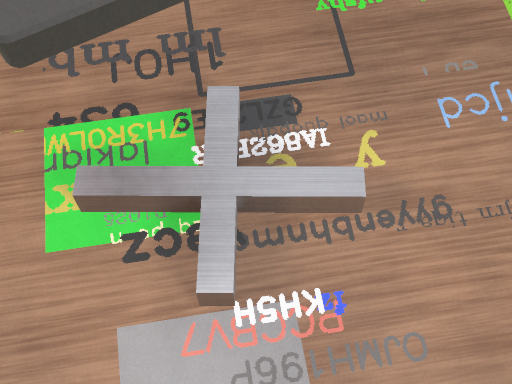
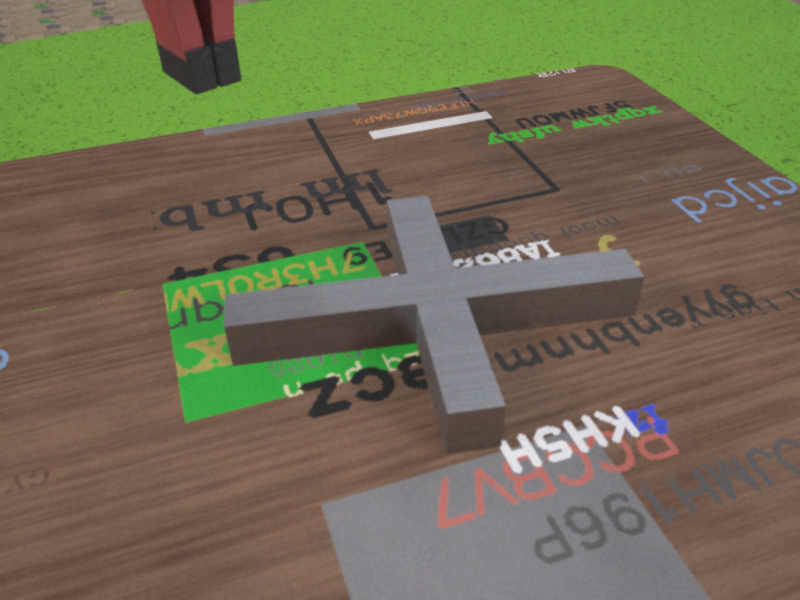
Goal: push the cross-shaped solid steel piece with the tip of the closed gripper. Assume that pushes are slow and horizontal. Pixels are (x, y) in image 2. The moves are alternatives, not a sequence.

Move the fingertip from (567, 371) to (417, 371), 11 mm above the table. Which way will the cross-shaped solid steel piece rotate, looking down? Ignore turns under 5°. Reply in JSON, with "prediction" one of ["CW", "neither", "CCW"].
{"prediction": "CW"}

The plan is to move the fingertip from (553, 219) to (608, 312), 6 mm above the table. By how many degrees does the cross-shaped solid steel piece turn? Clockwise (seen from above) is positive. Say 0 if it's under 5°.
23

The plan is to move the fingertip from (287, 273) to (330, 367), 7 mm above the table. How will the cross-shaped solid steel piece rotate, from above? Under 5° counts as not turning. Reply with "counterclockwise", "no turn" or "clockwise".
counterclockwise

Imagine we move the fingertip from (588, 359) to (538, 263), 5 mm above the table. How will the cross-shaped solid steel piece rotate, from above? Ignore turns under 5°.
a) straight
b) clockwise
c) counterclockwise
c

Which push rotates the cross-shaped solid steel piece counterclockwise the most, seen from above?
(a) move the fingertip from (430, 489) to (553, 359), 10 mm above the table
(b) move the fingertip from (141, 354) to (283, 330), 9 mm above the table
(a)

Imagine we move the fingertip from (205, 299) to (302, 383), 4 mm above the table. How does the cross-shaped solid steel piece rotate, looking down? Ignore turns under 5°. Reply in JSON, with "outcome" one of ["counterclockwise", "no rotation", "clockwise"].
{"outcome": "counterclockwise"}
